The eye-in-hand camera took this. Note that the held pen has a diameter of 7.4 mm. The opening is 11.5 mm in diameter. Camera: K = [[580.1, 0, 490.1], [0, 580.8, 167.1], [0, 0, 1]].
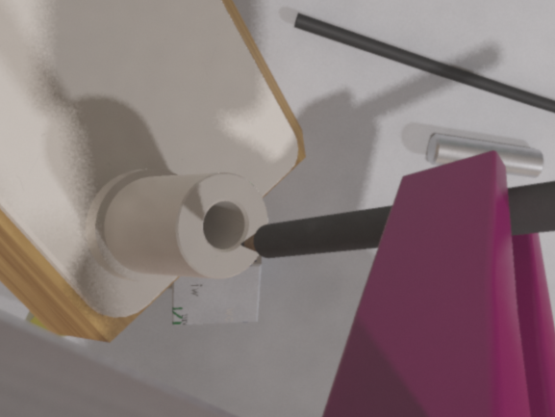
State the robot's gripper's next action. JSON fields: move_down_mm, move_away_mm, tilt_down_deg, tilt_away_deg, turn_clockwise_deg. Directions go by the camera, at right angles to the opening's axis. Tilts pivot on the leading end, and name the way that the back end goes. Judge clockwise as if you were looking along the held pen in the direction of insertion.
{"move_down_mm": -4.4, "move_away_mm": 2.4, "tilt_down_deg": 5, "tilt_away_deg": 8, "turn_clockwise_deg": 0}
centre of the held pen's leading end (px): (242, 244)
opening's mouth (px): (226, 225)
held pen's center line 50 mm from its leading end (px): (401, 224)
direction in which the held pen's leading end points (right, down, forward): [-0.81, 0.14, 0.57]
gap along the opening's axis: 8.8 mm
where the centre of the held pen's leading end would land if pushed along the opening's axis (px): (216, 243)
